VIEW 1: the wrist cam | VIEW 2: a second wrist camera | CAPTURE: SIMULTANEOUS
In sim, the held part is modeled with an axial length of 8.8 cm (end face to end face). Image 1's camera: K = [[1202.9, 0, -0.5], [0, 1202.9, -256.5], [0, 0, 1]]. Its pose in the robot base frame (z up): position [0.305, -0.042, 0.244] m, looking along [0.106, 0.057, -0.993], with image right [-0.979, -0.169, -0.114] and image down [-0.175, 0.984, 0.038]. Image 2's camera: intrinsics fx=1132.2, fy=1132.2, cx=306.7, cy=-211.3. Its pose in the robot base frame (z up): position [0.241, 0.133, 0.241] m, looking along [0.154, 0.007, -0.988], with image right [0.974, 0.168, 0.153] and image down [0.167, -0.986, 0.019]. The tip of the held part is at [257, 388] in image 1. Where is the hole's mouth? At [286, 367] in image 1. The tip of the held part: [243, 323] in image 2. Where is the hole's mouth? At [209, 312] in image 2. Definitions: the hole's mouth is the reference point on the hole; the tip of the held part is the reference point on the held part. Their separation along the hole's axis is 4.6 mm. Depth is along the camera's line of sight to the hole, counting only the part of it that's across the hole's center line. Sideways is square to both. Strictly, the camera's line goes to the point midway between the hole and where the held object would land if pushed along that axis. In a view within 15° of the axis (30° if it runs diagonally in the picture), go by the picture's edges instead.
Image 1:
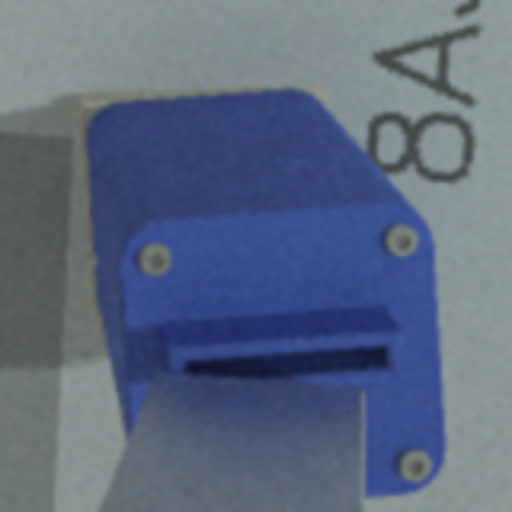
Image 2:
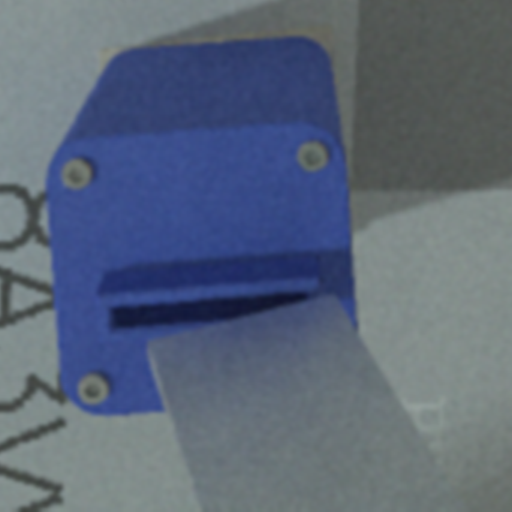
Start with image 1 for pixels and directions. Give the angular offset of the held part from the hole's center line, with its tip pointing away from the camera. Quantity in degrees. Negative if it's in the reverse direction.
14

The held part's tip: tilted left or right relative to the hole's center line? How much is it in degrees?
right, 13 deg

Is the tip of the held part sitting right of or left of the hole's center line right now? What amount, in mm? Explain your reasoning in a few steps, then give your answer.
Tip at [257, 388], hole at [286, 367]
Gap along the axis ≈ 4.6 mm
Pushed straight in, it lands at [250, 370]
Its miss has a component of 34.6 px left
Scale that way ≈ 6.79 px/mm
Offset = 34.6 / 6.79 = 5.1 mm
=> left, 5.1 mm
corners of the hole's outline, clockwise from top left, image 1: [183, 363], [388, 347], [389, 370], [185, 386]
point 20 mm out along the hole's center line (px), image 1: [326, 450]
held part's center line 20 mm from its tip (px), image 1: [244, 453]
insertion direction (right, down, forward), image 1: [-0.02, -0.03, 1.00]
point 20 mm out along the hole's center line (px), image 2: [200, 383]
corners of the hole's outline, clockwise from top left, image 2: [111, 308], [306, 293], [307, 316], [113, 331]
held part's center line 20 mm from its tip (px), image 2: [283, 411]
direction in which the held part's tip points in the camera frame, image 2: [-0.33, -0.15, 0.93]
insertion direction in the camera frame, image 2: [-0.02, -0.03, 1.00]
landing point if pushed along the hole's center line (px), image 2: [244, 308]

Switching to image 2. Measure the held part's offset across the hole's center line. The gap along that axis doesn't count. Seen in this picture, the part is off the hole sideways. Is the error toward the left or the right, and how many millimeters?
Toward the right, 5.3 mm

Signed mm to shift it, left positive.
5.3 mm
